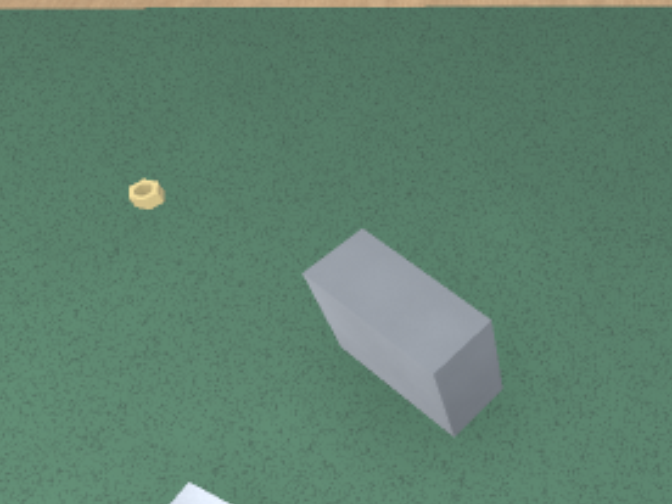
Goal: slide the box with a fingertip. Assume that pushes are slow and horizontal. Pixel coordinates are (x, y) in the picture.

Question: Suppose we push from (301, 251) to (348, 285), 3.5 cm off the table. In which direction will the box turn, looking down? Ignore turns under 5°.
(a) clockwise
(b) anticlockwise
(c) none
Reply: c

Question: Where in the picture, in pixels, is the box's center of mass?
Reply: (409, 334)

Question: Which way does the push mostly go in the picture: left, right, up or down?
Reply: right
